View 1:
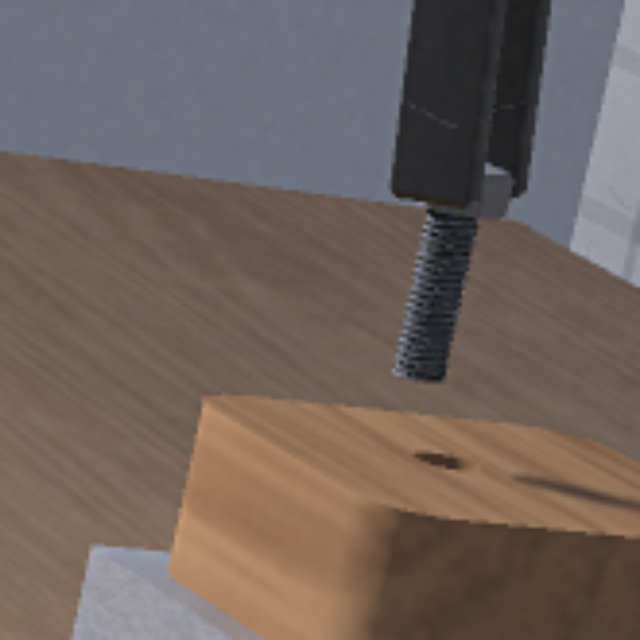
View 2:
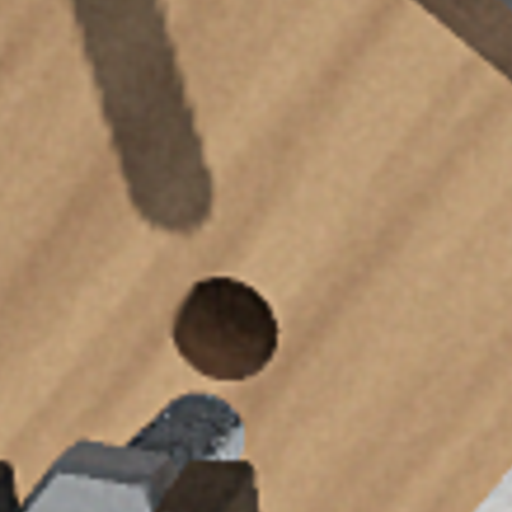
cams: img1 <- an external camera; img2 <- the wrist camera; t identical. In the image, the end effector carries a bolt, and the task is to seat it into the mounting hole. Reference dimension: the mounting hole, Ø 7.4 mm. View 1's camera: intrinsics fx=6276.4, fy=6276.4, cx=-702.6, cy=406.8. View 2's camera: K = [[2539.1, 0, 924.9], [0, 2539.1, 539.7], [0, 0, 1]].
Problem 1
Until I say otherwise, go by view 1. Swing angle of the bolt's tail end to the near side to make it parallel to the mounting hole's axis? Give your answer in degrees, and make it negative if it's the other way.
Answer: 0.0
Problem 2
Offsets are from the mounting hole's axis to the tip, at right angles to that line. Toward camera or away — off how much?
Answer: 1.4 mm away from the camera.
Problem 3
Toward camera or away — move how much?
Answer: 1.4 mm toward the camera.
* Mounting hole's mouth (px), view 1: (446, 461)
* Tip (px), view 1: (418, 377)
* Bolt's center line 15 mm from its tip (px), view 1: (447, 242)
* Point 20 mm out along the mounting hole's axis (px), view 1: (486, 281)
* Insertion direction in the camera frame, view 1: [-0.17, 0.96, 0.22]
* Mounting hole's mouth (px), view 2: (224, 329)
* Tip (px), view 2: (202, 432)
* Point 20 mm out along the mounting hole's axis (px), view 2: (139, 407)
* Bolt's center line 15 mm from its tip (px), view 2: (136, 500)
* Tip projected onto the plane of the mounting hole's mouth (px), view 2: (234, 400)
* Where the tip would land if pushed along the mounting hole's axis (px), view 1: (402, 449)
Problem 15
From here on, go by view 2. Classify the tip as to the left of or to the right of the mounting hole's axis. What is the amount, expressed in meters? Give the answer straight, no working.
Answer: Right, 0.0002 m
